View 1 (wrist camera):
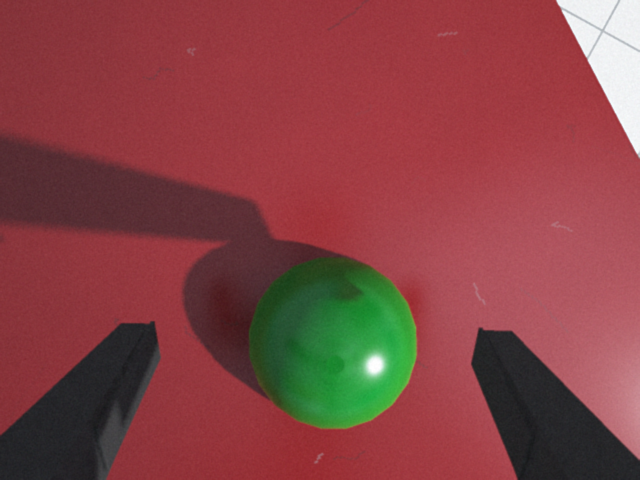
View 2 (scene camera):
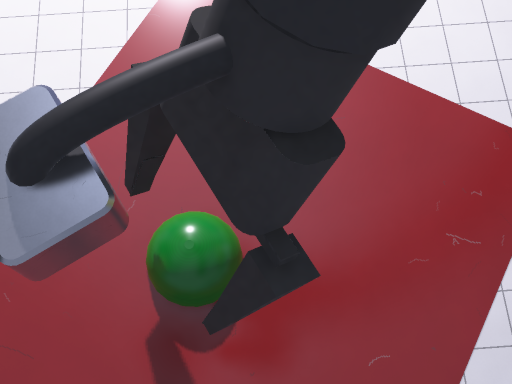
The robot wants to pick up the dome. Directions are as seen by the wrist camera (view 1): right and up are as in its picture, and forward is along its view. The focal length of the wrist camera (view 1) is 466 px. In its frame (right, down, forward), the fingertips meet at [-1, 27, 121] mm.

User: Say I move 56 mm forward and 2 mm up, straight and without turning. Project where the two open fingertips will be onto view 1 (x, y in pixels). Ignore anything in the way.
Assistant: [208, 303] and [425, 307]

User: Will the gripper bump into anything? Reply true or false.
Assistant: true

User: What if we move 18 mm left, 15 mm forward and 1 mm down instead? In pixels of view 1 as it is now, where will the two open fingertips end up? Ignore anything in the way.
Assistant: [112, 332] and [394, 337]
